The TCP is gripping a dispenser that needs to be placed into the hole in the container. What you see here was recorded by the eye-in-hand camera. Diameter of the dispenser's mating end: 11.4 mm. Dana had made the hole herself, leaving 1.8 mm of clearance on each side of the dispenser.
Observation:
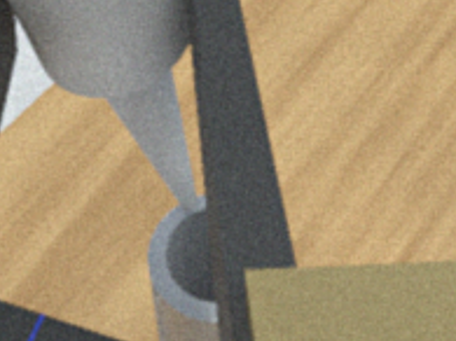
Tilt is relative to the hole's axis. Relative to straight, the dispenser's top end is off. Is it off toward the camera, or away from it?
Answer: toward
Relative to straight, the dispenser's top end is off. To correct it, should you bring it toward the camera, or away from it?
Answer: away
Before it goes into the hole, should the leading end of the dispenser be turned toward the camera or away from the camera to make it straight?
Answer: toward
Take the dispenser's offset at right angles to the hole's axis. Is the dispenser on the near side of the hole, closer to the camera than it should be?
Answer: No
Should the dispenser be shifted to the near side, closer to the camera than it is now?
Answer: Yes
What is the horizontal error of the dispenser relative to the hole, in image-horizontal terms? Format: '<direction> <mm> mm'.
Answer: left 3.4 mm
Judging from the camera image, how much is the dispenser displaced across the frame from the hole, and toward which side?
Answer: 3.4 mm toward the left
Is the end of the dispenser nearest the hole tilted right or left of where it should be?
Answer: right
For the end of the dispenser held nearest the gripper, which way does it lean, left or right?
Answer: left
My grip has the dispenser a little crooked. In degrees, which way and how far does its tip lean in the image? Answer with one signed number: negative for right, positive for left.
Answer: -9.0°
